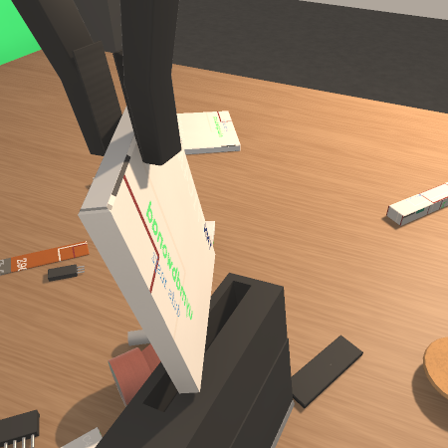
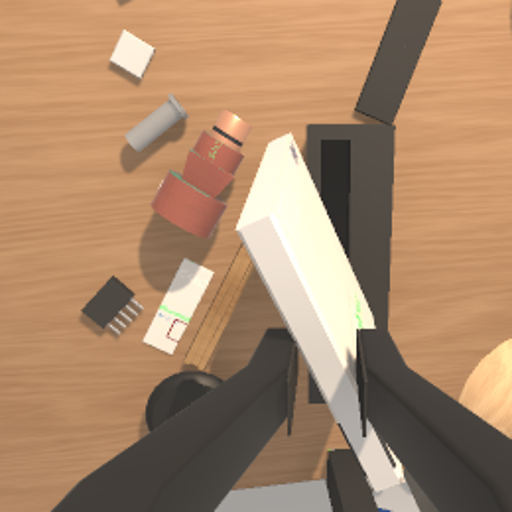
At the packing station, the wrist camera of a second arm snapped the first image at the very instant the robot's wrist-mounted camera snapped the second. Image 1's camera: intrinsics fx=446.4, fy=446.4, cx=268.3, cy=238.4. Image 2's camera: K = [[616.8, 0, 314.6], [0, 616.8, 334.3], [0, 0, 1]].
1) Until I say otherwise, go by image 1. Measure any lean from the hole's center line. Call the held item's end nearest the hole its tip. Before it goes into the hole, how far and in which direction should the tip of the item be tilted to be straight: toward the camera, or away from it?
7° toward the camera
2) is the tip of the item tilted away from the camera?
yes
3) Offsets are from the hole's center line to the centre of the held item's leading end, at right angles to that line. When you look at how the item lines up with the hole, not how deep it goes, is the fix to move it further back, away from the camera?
No
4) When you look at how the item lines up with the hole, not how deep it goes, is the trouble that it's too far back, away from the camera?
Yes
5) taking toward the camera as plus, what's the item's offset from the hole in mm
-7.4 mm
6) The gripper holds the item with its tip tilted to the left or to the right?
The tip is tilted to the right.
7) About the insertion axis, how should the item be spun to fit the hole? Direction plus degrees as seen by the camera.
CW 24°
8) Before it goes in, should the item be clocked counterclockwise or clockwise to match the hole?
clockwise
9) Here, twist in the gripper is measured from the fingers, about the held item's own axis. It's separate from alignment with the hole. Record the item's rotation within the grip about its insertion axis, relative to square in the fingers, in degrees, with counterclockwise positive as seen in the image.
+24°
